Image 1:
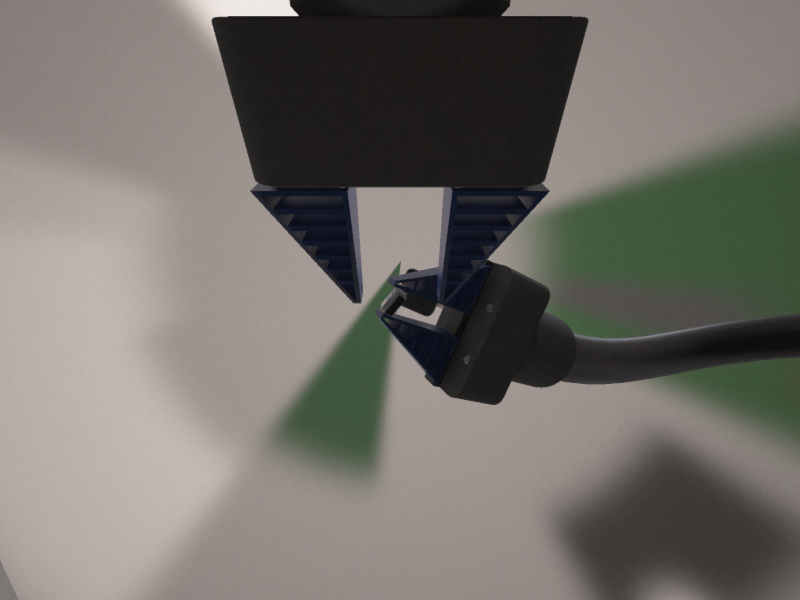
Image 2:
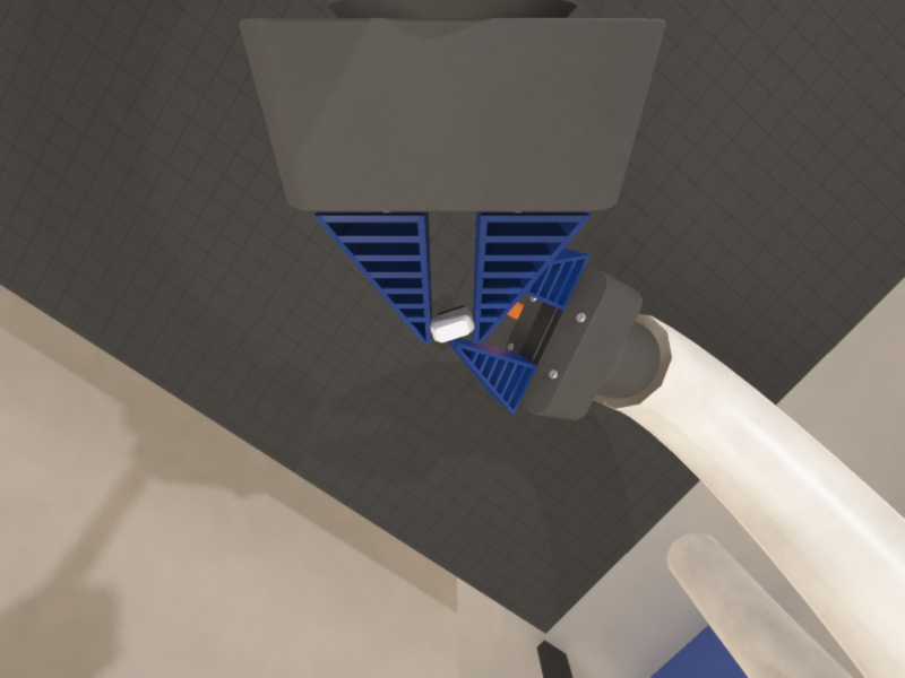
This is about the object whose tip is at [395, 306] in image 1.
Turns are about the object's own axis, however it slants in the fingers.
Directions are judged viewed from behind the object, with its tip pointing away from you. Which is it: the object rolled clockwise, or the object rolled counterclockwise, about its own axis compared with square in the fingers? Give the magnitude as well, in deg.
Counterclockwise, 18 deg

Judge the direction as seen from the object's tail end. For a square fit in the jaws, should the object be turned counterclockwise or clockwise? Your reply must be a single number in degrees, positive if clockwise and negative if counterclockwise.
18

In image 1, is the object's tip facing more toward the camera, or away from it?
Toward

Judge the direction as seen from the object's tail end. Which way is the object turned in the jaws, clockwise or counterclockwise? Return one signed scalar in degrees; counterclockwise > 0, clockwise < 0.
18

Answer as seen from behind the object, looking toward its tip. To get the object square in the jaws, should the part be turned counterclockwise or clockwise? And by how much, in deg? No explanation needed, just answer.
Clockwise, 18 deg
